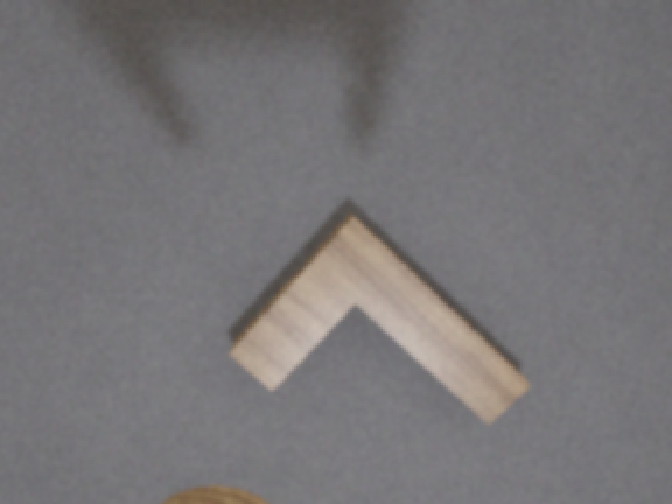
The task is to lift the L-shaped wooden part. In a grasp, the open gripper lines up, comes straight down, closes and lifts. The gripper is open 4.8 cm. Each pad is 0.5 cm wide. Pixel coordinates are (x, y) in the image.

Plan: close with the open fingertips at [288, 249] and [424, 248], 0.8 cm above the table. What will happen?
It slips out as the fingers close.
